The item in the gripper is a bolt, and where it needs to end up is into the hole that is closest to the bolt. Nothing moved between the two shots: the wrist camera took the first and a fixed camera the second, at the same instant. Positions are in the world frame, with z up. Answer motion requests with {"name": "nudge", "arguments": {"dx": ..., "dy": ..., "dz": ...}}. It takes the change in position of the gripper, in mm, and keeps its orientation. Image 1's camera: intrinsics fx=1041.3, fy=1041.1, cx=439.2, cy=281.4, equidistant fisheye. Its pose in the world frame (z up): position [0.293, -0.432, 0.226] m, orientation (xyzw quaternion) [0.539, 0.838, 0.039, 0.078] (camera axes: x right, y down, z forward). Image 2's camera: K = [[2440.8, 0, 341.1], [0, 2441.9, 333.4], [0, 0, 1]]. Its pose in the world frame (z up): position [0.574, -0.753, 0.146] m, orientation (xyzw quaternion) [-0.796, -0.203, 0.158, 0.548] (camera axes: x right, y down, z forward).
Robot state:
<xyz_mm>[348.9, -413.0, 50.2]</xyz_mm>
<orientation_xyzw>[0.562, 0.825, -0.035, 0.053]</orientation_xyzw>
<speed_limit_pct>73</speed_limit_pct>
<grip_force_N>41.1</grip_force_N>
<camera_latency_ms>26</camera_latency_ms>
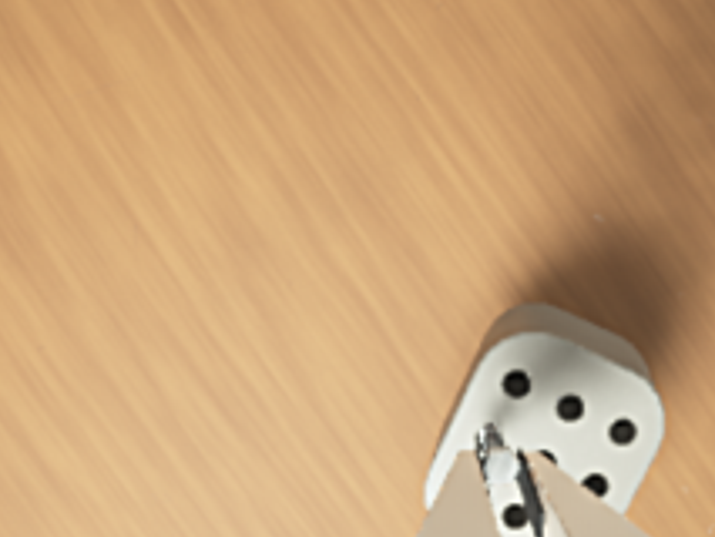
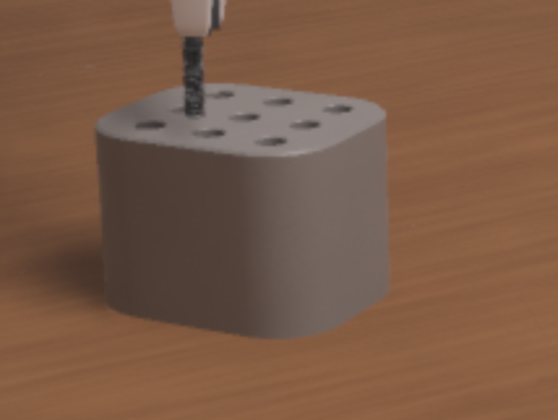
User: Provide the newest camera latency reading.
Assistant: 26 ms

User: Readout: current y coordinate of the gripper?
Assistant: -413.0 mm

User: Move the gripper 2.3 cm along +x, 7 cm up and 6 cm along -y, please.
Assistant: {"name": "nudge", "arguments": {"dx": 23.0, "dy": -60.0, "dz": 70.0}}

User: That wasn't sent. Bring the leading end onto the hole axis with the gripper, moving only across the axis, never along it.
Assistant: {"name": "nudge", "arguments": {"dx": 2.3, "dy": 0.8, "dz": 0.0}}
